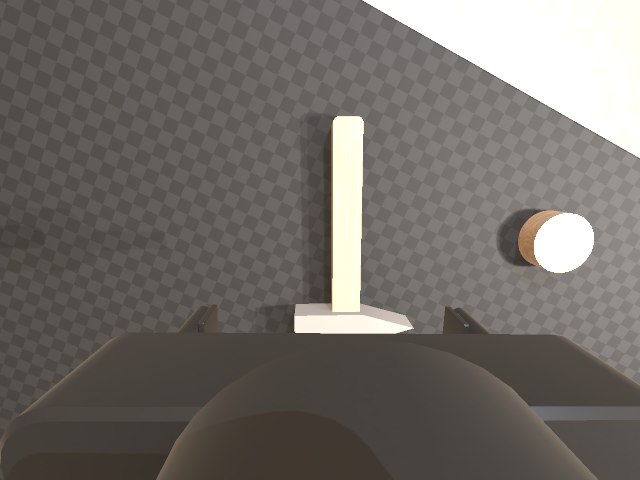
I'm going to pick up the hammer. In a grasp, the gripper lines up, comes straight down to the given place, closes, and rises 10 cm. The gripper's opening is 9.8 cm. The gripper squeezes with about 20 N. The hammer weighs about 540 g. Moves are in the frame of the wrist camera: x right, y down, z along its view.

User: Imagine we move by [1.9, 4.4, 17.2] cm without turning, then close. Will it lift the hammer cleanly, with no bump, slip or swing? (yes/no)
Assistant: no

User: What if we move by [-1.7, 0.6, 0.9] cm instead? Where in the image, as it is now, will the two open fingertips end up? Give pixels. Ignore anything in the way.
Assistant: [187, 326] and [400, 327]

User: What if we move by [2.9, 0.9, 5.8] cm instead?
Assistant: [296, 310] and [455, 311]
